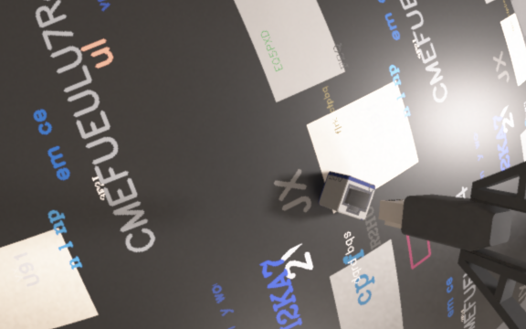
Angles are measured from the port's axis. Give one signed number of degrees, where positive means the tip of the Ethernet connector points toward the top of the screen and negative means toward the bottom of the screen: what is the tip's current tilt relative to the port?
-4.2
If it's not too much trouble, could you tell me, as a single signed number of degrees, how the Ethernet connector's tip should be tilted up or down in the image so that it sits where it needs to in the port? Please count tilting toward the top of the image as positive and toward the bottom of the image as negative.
+4.2°
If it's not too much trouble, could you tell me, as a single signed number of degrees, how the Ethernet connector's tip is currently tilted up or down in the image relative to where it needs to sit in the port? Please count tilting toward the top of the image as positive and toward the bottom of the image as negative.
-4.2°
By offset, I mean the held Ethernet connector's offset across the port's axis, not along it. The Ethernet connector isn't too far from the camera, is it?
No, it isn't.
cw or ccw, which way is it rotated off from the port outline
ccw
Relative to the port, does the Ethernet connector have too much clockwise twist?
No.
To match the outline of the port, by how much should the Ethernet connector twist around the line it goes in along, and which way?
Clockwise, 16.2°.
